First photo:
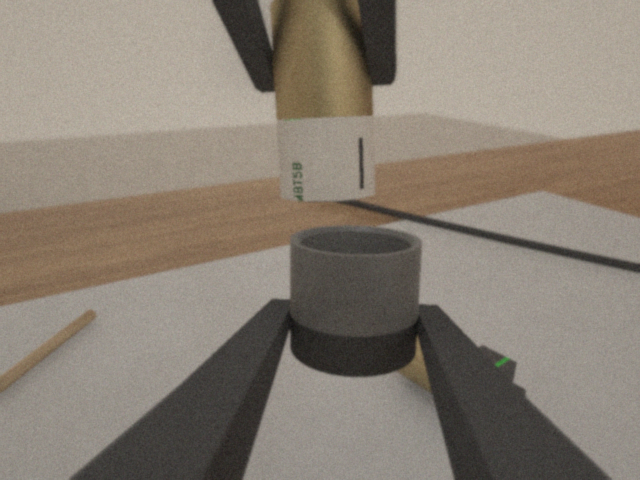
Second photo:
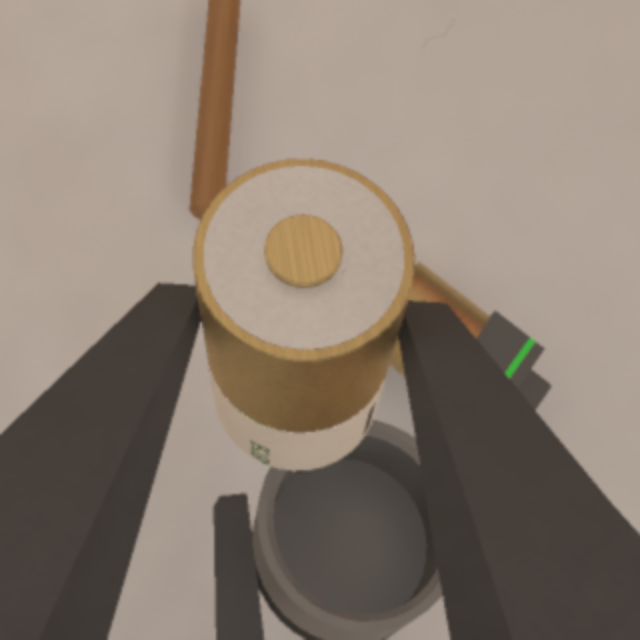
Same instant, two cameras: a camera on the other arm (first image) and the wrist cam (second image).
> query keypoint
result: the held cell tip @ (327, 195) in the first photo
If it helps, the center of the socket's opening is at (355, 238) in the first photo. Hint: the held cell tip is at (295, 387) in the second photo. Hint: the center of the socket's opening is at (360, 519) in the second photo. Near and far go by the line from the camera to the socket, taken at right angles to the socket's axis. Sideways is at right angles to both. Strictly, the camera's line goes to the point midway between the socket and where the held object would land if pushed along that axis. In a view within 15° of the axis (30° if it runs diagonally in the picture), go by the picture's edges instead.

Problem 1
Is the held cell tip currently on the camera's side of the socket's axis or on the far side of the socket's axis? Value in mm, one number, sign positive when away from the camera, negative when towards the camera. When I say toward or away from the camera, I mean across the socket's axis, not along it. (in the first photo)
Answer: 19.6
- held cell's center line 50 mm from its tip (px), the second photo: (303, 253)
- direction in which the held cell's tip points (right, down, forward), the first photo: [0.04, 0.98, 0.20]
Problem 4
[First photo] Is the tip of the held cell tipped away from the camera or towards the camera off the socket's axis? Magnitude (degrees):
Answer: towards, 1°
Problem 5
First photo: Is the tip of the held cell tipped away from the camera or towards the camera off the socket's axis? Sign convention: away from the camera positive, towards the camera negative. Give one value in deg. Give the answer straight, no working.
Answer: -1
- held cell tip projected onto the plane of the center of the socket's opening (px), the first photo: (327, 221)
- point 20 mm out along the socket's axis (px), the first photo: (358, 155)
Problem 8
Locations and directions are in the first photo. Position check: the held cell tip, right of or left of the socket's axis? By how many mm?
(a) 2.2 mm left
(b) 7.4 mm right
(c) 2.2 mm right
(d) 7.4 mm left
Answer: d
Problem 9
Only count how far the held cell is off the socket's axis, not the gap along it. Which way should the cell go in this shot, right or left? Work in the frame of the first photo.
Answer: It should go right.
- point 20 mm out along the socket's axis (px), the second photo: (378, 490)
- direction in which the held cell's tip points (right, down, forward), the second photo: [0.04, 0.51, 0.86]
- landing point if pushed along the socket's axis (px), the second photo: (291, 401)
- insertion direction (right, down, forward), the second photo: [-0.01, 0.51, 0.86]
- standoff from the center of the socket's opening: 7.5 mm
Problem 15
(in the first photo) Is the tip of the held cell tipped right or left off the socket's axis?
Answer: right
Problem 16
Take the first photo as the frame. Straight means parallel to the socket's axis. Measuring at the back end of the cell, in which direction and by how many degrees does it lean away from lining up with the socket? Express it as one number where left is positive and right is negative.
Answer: +3°
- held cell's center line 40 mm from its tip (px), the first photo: (322, 43)
